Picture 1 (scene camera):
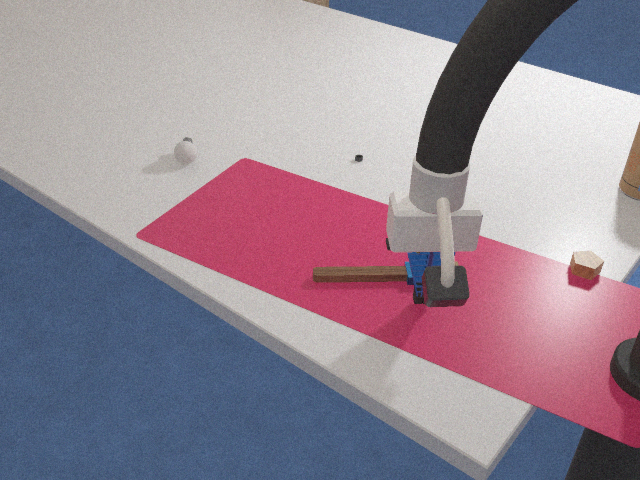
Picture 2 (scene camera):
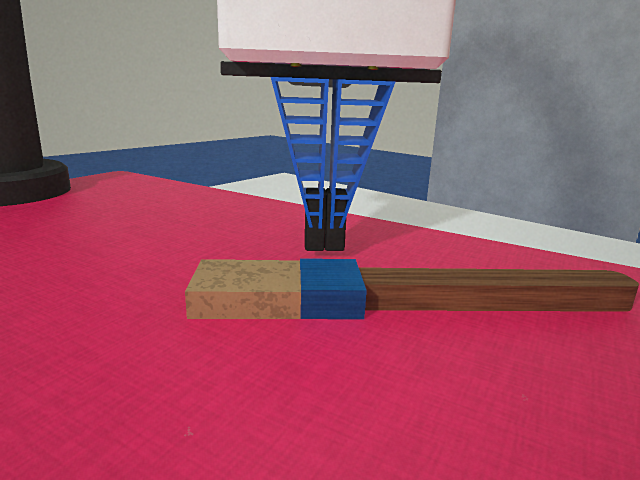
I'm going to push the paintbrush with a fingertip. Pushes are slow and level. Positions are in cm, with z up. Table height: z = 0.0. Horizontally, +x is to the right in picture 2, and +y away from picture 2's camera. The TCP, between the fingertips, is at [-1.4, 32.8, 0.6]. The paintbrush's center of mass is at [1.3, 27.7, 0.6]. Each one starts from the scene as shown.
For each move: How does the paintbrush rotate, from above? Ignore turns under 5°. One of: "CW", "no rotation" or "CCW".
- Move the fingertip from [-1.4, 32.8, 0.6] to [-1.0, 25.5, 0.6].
CCW
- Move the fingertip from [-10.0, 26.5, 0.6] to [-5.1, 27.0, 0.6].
no rotation
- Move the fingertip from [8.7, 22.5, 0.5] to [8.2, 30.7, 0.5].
CCW
